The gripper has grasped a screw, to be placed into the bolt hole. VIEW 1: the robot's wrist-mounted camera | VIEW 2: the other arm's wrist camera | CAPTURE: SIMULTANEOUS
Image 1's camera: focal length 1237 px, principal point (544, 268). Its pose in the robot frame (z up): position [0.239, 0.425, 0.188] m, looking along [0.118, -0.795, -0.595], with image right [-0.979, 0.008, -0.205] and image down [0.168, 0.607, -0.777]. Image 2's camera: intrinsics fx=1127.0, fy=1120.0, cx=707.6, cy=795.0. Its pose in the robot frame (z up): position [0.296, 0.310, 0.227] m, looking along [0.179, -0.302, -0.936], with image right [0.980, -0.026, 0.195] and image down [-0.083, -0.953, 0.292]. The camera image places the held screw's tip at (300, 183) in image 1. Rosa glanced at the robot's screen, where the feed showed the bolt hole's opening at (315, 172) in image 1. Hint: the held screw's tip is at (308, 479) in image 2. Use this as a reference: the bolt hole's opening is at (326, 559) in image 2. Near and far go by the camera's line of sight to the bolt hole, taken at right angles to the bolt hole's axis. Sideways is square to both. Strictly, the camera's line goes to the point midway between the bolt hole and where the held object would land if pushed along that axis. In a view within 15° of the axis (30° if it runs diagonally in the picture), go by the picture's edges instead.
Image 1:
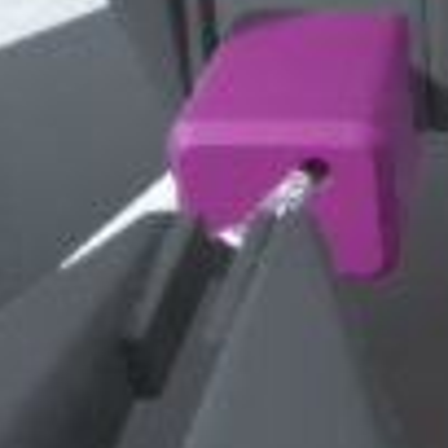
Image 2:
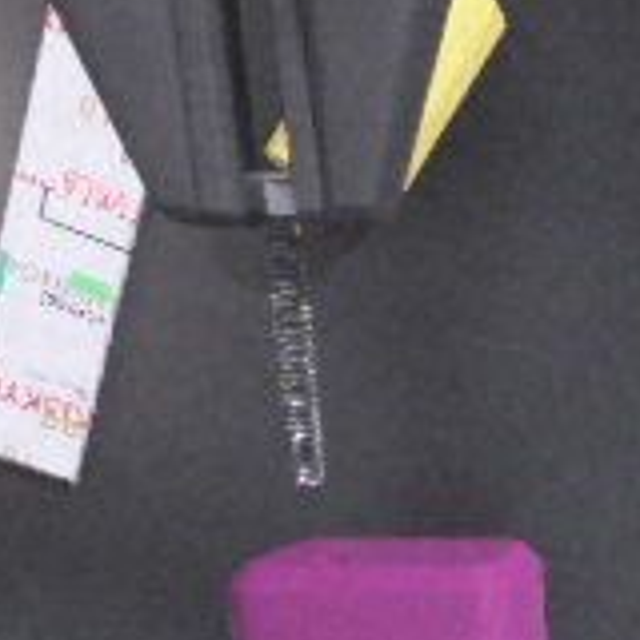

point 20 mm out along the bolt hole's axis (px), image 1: (283, 266)
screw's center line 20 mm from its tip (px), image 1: (240, 244)
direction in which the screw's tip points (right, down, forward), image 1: [0.11, -0.36, 0.92]
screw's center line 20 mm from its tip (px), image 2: (283, 234)
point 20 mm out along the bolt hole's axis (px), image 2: (300, 331)
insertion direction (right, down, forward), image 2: [0.00, 0.94, 0.35]
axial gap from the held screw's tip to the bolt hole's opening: 8 mm
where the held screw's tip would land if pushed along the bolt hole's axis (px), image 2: (318, 564)
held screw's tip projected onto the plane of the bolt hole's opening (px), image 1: (311, 150)

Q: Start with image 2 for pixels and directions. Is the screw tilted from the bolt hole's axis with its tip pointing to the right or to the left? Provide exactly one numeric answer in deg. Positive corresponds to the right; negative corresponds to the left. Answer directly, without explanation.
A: -1

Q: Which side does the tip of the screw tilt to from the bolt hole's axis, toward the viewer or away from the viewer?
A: away

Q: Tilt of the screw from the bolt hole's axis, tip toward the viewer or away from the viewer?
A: away

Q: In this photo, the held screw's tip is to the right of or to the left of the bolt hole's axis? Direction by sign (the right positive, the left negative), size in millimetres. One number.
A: -1

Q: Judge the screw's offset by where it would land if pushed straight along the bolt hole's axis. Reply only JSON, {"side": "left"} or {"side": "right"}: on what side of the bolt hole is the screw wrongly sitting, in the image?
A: {"side": "left"}

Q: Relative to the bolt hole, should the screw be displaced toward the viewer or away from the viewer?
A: Away from the viewer

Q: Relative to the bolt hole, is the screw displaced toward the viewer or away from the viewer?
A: Toward the viewer

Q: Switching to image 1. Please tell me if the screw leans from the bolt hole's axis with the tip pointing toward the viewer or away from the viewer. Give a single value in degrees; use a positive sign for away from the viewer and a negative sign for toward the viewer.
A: 10

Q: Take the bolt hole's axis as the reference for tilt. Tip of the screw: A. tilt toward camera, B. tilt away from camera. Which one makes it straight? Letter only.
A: A

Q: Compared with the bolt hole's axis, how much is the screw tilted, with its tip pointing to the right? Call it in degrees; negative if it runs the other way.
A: 10

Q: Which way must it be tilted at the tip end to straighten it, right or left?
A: left
